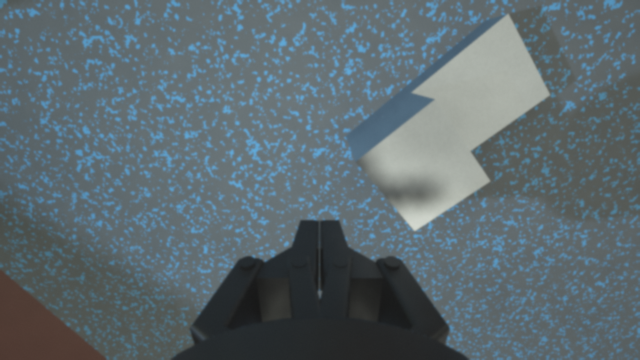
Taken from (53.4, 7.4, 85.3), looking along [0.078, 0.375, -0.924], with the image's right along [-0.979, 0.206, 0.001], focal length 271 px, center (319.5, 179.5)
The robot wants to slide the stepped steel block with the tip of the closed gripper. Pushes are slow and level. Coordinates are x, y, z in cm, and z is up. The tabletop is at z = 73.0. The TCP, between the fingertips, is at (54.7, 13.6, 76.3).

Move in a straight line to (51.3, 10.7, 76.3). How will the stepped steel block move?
It slides, and turns clockwise by about 20° (seen from above).

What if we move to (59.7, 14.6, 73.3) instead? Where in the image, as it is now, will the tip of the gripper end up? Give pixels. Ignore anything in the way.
(232, 237)

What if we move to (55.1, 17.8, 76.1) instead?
(330, 314)

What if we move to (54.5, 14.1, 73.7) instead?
(325, 216)
